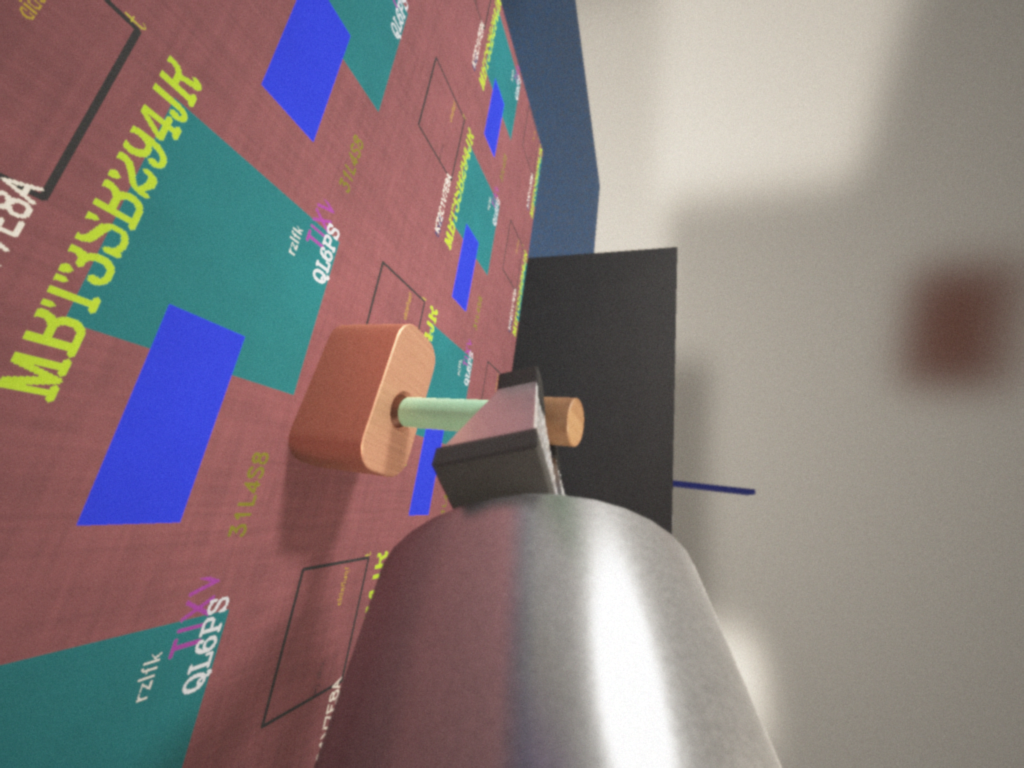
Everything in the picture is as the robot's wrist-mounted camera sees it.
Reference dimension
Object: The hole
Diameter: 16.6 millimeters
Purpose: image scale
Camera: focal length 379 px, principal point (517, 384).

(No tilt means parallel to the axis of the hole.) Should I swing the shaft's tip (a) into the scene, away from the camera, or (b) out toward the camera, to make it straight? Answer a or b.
b
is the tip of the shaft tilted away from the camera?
yes
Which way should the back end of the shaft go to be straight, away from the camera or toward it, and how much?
Away from the camera, 9 degrees.
